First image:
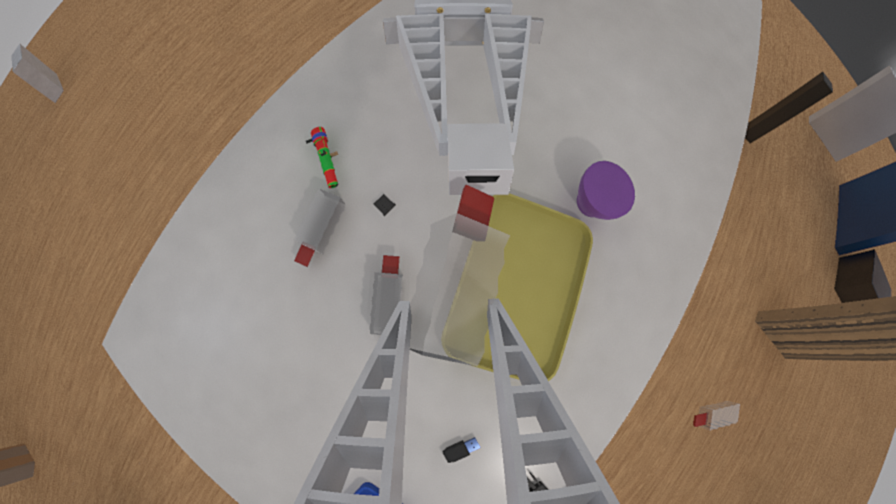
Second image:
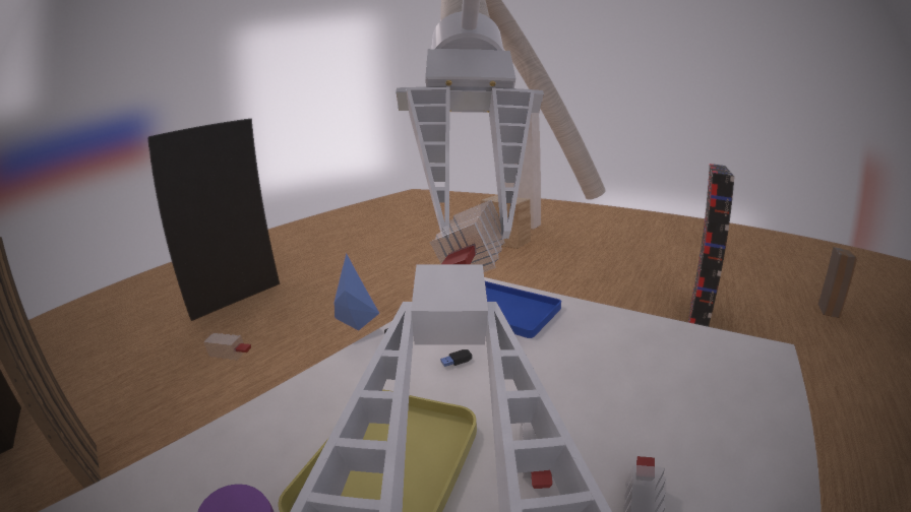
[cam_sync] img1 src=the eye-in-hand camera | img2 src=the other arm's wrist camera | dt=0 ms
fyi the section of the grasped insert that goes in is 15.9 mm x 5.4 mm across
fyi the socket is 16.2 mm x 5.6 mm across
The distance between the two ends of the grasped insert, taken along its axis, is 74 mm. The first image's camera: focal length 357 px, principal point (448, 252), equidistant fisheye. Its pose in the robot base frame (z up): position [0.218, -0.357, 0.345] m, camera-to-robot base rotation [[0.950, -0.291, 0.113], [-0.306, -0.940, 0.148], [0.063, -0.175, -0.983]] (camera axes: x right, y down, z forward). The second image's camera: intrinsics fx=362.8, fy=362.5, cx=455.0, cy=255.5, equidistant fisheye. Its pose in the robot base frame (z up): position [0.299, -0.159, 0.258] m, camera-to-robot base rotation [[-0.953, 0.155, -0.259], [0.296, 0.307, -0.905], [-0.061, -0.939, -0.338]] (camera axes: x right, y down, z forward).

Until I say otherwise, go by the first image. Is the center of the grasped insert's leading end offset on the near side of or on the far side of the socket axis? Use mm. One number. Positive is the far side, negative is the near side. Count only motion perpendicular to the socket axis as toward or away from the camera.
+1

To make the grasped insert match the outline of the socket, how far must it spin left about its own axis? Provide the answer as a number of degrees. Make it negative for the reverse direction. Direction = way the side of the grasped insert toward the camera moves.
+28.7

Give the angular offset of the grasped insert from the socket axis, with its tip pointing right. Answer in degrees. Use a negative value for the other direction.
+16.5

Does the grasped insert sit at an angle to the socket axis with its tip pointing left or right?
Right

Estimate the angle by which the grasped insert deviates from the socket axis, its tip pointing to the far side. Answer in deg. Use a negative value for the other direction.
-10.2

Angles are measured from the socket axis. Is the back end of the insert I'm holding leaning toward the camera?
No.
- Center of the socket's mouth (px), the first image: (482, 179)
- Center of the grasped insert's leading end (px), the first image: (477, 192)
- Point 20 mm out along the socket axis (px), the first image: (485, 216)
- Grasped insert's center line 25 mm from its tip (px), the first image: (465, 244)
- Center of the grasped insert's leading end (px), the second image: (453, 269)
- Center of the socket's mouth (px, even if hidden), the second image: (448, 276)
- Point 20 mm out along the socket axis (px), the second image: (448, 251)
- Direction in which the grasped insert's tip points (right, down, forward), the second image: [-0.25, 0.38, -0.89]
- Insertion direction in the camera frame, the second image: [0.01, 0.58, -0.82]
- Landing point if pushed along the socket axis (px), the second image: (453, 278)
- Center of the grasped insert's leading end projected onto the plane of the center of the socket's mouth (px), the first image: (476, 180)

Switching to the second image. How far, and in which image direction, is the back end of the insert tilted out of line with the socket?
15.1° to the right

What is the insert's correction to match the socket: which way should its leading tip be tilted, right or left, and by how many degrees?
Right, 15.1 degrees
